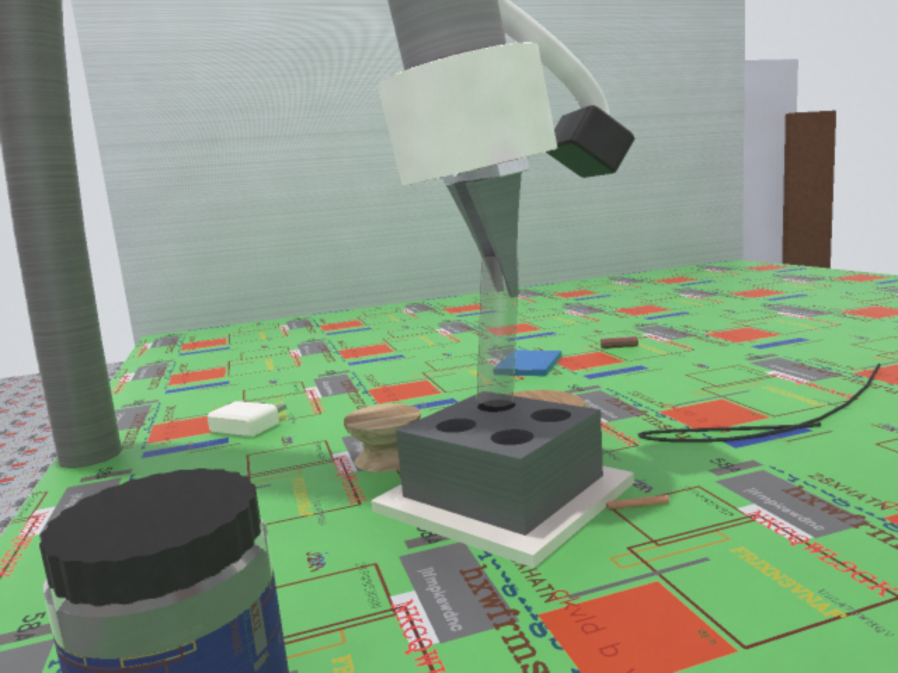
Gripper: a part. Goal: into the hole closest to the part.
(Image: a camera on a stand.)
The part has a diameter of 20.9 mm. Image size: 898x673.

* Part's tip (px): (494, 402)
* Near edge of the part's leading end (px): (495, 407)
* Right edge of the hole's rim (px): (515, 404)
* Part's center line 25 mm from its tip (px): (496, 359)
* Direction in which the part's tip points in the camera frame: [-0.03, 0.98, 0.17]
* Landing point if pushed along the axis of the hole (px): (494, 404)
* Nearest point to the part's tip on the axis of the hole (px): (496, 403)
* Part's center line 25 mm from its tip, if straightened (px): (491, 359)
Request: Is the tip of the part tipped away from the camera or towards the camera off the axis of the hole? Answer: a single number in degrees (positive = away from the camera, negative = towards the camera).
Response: -3
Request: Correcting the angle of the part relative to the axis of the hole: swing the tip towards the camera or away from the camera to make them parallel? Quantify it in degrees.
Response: 3° away
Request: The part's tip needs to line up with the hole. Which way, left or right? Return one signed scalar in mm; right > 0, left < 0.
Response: +0.7
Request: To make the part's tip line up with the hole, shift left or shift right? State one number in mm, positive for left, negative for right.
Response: -0.7
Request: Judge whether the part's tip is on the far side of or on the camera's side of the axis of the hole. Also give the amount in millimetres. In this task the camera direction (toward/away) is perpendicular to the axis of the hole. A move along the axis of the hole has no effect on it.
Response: Unclear from this view: somewhere between 5.0 mm to the camera's side and 6.0 mm to the far side. A closer look or another angle would help.
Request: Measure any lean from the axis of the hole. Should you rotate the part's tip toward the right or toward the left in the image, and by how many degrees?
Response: Toward the right, 6°
